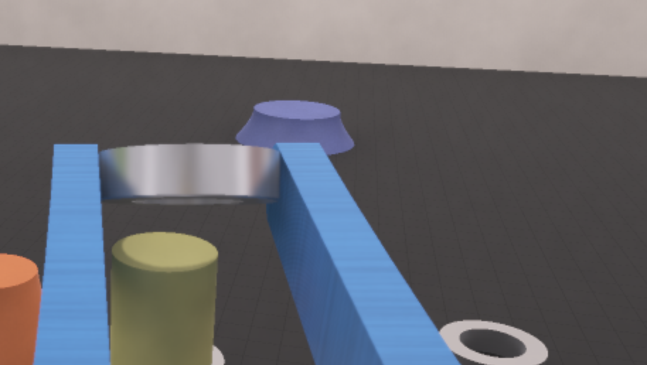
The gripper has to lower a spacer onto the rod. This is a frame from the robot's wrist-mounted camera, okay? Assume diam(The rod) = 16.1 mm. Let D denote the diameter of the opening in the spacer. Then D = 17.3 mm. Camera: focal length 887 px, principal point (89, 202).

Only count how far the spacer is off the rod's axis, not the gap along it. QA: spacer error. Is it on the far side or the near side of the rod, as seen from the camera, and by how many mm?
Far side, 4.8 mm
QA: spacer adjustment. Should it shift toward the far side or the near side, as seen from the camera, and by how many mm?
Near side, 4.8 mm
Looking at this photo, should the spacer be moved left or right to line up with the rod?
It should be moved left.
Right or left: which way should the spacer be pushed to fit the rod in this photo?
It should be pushed to the left.
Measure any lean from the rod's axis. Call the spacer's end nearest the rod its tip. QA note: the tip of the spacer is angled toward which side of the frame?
Right
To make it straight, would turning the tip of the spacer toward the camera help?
No
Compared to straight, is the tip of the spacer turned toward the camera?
Yes
